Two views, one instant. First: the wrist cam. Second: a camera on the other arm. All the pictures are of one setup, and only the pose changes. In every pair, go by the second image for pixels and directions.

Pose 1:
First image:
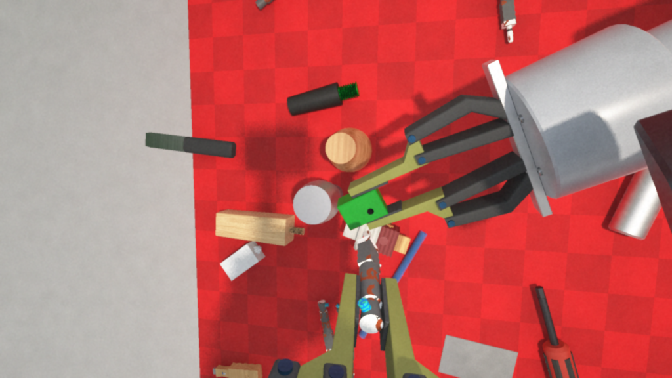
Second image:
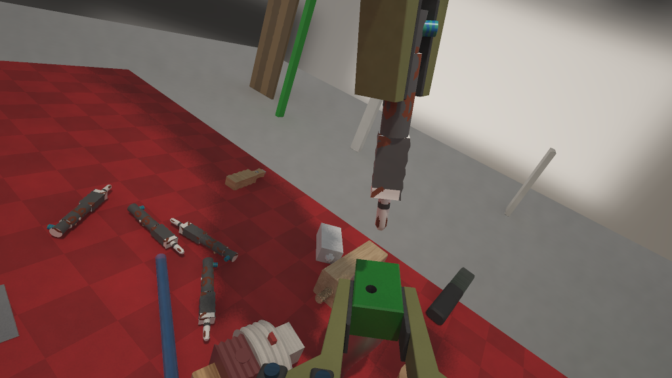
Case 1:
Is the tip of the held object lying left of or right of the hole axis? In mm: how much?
Right, 0.2 mm
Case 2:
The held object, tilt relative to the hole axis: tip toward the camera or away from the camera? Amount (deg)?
0.0°

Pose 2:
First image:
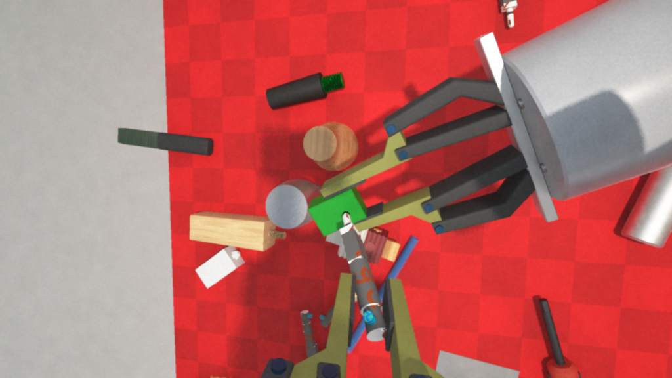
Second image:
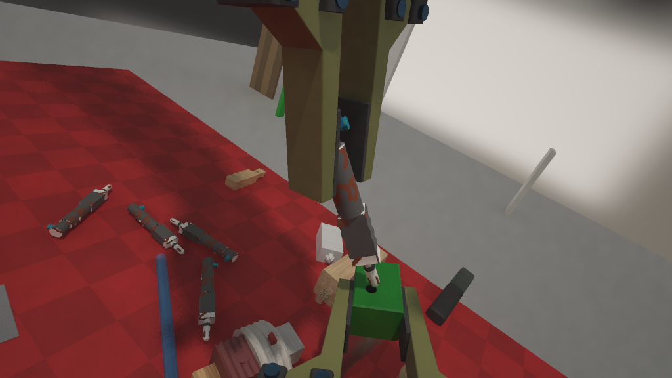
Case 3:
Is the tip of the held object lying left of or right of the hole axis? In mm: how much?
Right, 1.4 mm
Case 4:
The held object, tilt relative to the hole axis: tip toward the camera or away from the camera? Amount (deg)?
Away, 6.6°

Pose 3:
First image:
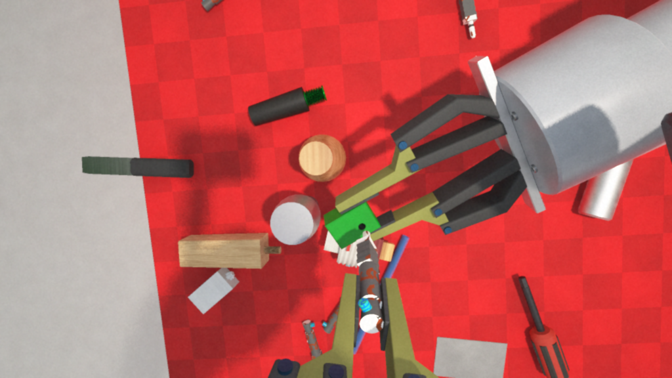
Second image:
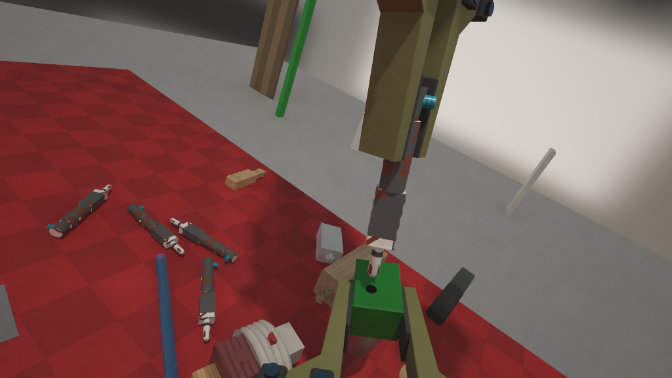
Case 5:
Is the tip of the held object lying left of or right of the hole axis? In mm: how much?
Left, 0.3 mm
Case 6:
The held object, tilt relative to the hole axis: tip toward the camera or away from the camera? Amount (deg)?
Toward, 7.6°

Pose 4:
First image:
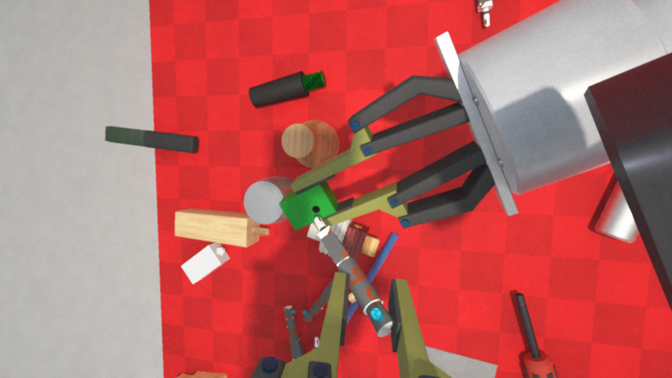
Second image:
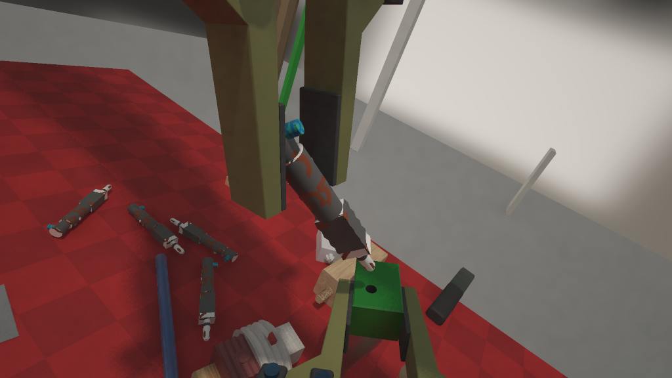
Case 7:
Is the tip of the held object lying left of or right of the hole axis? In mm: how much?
Left, 1.1 mm
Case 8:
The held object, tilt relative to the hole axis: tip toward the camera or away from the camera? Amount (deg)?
Away, 23.3°

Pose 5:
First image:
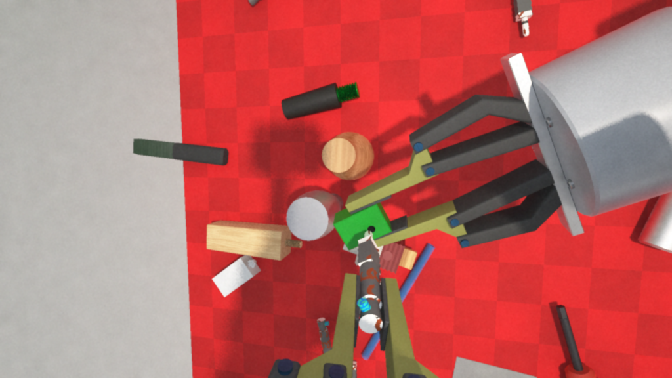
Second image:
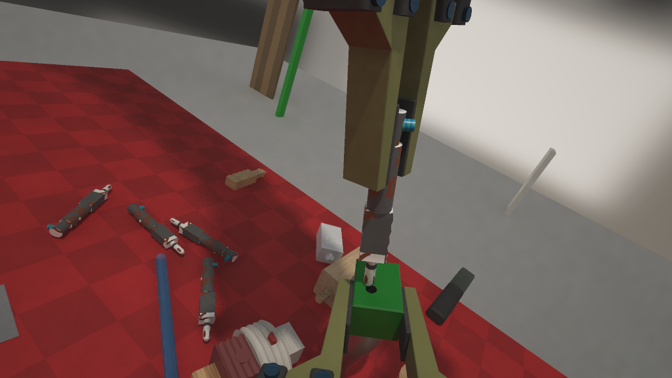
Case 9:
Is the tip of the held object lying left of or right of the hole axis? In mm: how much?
Left, 1.4 mm
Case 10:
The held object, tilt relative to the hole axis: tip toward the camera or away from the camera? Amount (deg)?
0.0°

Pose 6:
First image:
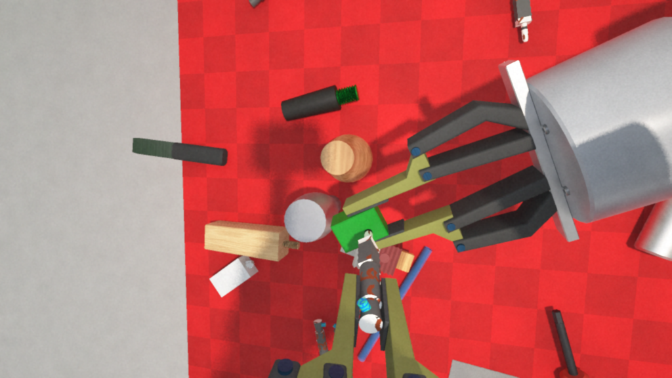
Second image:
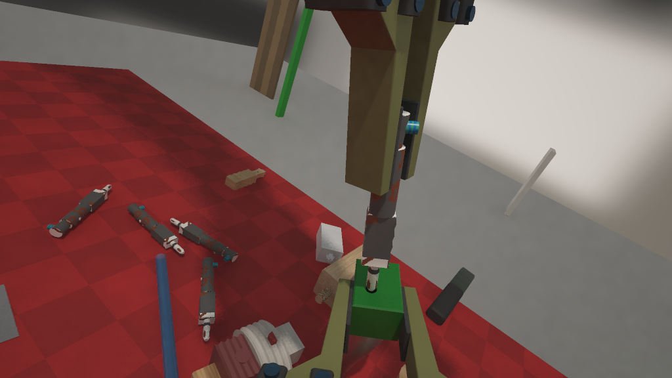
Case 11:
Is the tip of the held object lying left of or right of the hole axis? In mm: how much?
0.0 mm
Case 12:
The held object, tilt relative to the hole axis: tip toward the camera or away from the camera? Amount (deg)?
Away, 0.1°
